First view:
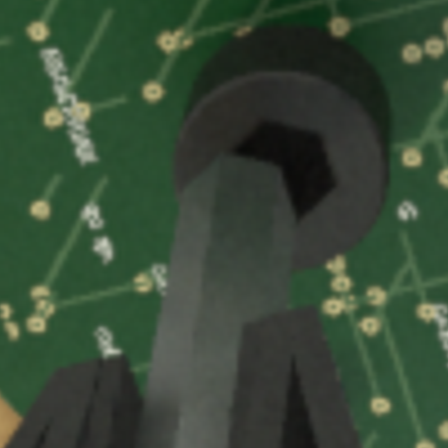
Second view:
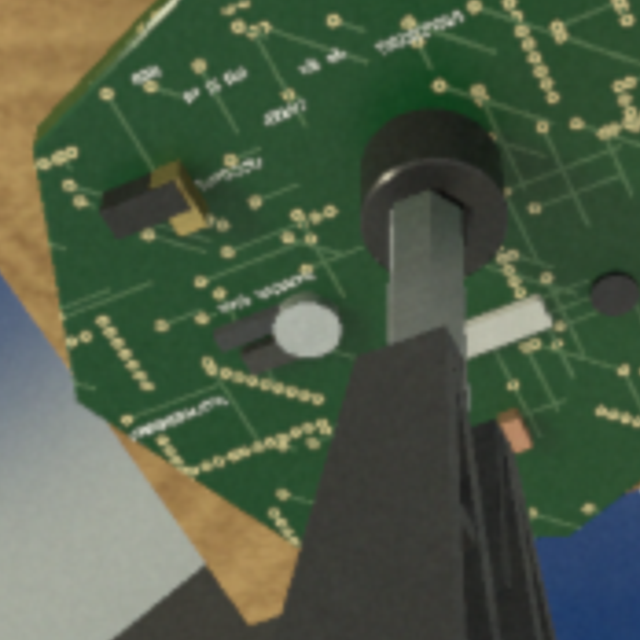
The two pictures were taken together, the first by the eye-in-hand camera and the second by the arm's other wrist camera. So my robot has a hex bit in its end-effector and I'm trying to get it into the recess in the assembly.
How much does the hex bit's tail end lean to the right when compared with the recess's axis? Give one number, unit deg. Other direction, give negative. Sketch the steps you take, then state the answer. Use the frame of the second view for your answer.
Tip at [425, 220]
10 mm back along its center line: [425, 275]
If it were straight, that would be at [428, 272]
The difference has a component of 2.4 px to the left
At about 9.71 px/mm, that's 2.4 / 9.71 = 0.2 mm
Its tail end leans asin(0.2 / 10) = 1° that way, so its tip points to the right
=> -1

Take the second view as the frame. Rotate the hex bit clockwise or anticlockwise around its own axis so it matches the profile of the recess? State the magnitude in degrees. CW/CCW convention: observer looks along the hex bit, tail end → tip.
0°

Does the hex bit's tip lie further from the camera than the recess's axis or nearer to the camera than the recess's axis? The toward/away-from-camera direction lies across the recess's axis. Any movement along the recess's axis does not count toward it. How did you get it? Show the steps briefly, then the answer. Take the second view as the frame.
The second view: tip at [425, 220], recess at [434, 224]
The first view: tip at [239, 200], recess at [279, 174]
Let g be the gap along the axis, d the offset away from the second view's camera, and s the offset to the right in the second view
s ≈ -1.0 mm
In the second view it looks -0.5 mm out along the axis: 0.54 g + 0.84 d = -0.5
In the first view it looks -2.6 mm across the axis (right is positive): 1.0 d - 0.08 s = -2.6
Solving: g = 3.2 mm, d = -2.7 mm
=> nearer

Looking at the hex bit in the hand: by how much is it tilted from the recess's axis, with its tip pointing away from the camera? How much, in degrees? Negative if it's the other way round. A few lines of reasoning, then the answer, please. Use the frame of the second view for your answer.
Tip at [425, 220]
10 mm back along its center line: [425, 275]
If it were straight, that would be at [428, 272]
The difference has a component of 2.0 px further from the camera
At about 8.06 px/mm, that's 2.0 / 8.06 = 0.2 mm
Its tail end leans asin(0.2 / 10) = 1° that way, so its tip points nearer to the camera
=> -1

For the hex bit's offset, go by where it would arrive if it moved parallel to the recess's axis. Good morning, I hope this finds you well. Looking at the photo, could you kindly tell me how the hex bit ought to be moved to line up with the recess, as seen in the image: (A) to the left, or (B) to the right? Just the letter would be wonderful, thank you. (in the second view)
B

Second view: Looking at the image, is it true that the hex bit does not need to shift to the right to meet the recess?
No
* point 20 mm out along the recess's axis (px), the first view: [260, 289]
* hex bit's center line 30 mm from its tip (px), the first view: [212, 402]
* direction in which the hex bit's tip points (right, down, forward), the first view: [0.08, -0.38, 0.92]
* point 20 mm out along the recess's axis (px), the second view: [441, 331]
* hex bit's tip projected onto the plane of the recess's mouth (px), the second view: [424, 203]
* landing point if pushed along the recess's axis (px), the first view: [243, 183]

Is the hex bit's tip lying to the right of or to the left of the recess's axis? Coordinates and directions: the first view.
left

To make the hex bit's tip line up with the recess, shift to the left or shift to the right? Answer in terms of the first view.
right
